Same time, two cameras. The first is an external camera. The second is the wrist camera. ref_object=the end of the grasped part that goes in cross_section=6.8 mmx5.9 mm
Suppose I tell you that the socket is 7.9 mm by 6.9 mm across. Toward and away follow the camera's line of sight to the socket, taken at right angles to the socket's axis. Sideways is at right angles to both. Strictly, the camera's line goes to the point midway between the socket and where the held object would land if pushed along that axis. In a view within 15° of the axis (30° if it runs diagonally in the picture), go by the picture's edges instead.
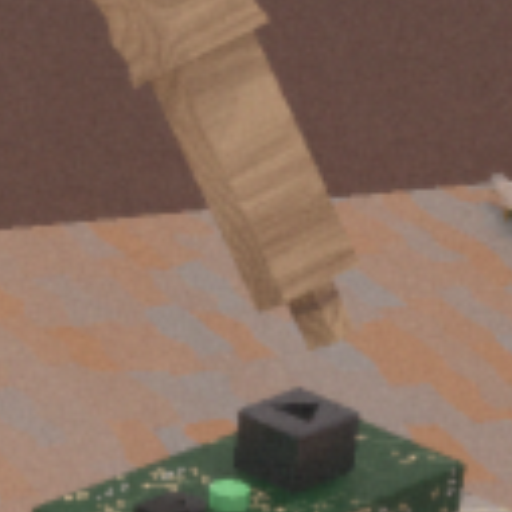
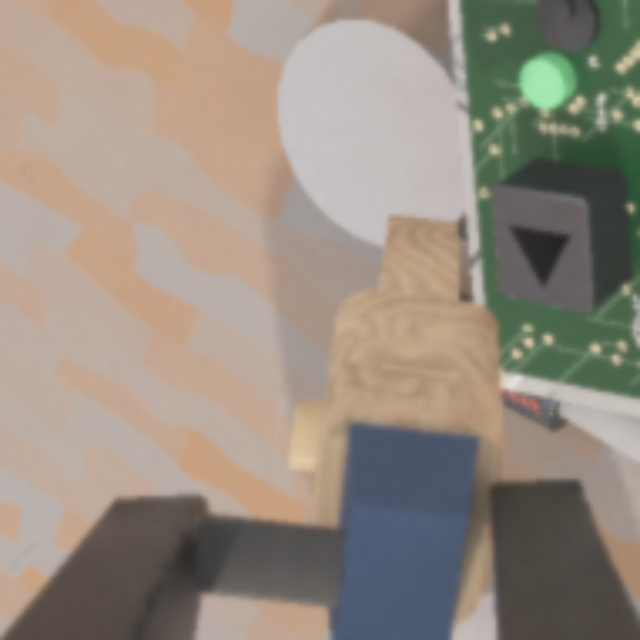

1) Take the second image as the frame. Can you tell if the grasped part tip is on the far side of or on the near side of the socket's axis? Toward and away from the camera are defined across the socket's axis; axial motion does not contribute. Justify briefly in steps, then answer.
The second image: tip at (416, 261), socket at (540, 249)
The first image: tip at (333, 341), socket at (299, 410)
Let g be the gap along the axis, d the offset away from the second image's camera, and s the offset downward in the second image
s ≈ -6.3 mm
In the second image it looks 11.1 mm out along the axis: 0.63 g + 0.78 d + 0.02 s = 11.1
In the first image it looks 9.6 mm out along the axis: 0.92 g - 0.01 d + 0.39 s = 9.6
Solving: g = 13.1 mm, d = 3.8 mm
Answer: far side
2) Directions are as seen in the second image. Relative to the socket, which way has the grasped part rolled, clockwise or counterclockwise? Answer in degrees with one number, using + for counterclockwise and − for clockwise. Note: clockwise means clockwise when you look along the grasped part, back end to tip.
-10
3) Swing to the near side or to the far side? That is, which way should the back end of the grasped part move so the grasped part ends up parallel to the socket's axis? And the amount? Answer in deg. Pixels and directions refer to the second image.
far side, 32 degrees
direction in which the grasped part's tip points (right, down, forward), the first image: [0.44, 0.89, 0.12]
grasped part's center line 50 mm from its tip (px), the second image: (408, 421)
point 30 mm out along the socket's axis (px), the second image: (380, 363)
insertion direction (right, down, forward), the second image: [0.52, -0.39, 0.76]
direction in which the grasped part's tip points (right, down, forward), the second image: [-0.03, -0.29, 0.96]
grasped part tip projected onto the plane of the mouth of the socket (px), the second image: (484, 215)
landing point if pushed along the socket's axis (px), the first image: (323, 431)
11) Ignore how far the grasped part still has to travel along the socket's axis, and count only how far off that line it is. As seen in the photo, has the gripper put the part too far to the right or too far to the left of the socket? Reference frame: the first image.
It has put it too far to the right.
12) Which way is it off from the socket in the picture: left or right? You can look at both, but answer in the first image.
Right
